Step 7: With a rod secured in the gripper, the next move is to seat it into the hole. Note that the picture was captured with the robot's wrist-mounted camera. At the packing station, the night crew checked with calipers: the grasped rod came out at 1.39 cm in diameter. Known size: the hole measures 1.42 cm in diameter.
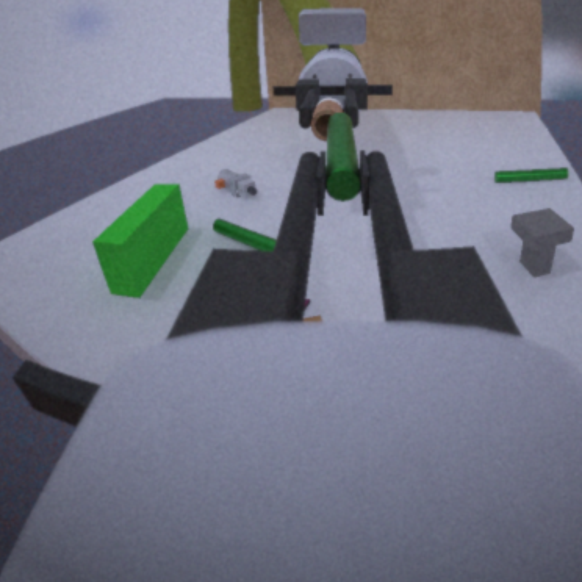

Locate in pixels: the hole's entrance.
(327, 125)

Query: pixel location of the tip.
(339, 123)

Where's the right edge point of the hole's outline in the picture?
(338, 125)

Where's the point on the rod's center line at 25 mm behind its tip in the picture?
(340, 135)

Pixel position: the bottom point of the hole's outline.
(327, 137)

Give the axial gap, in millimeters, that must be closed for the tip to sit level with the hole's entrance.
Unclear from nearly end-on: about 0 to 24 mm. A side view would settle it.

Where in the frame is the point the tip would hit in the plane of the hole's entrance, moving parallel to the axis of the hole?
(339, 121)

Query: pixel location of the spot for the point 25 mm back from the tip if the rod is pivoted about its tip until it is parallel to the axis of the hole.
(339, 134)

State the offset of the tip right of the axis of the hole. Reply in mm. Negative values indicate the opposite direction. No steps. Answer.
+7.7

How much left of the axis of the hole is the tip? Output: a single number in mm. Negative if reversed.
-7.7

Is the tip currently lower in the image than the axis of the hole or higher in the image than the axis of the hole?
Higher

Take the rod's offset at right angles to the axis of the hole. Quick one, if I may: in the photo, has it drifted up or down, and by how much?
Up, 2.9 mm
